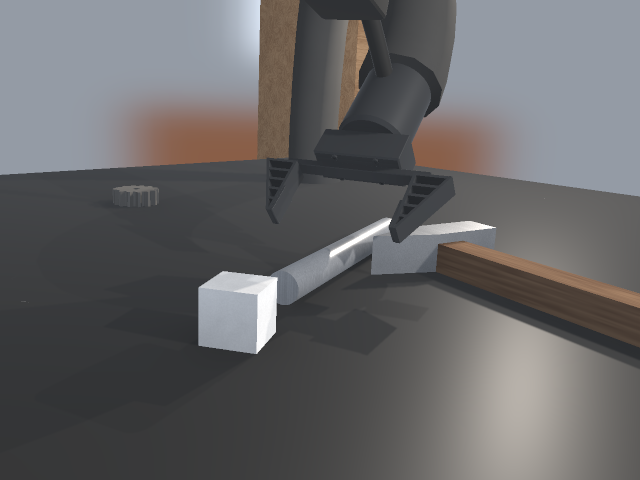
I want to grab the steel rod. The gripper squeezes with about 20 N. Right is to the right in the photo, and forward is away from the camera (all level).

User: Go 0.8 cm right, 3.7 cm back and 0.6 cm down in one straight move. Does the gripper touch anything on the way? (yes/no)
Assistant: no
